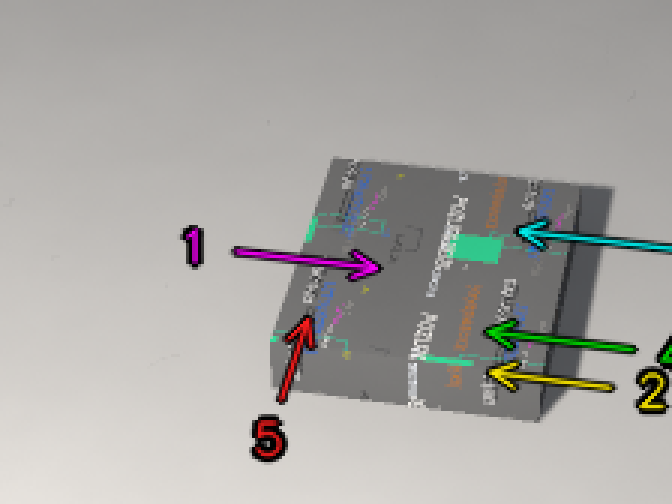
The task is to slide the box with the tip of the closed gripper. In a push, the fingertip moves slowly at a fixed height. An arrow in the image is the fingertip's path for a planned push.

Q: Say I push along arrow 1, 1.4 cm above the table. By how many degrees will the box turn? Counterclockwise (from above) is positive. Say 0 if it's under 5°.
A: 0
